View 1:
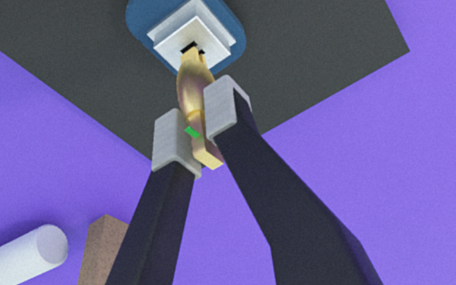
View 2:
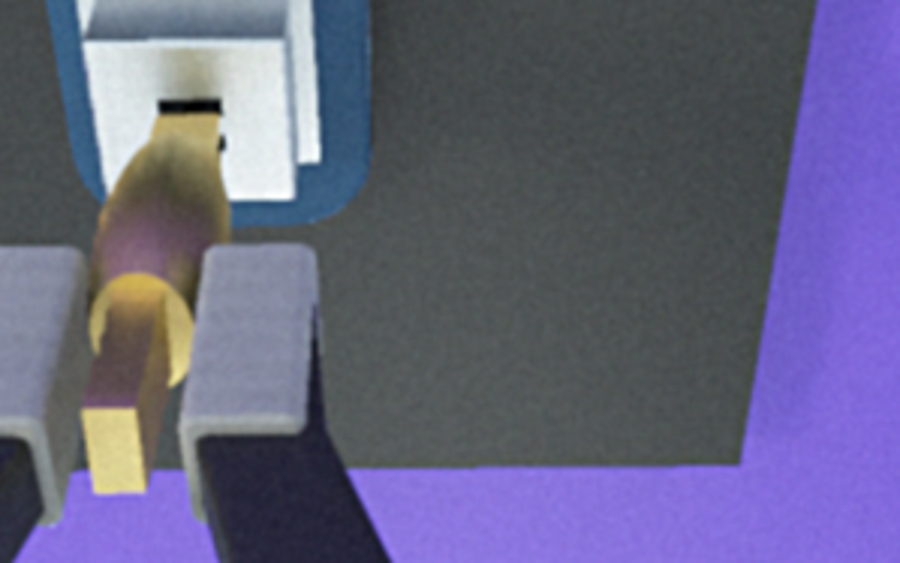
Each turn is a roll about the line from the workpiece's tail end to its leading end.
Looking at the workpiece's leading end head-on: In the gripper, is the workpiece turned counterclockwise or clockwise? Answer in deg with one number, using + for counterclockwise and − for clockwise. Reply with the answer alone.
0

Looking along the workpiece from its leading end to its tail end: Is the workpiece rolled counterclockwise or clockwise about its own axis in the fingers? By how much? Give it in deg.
0°
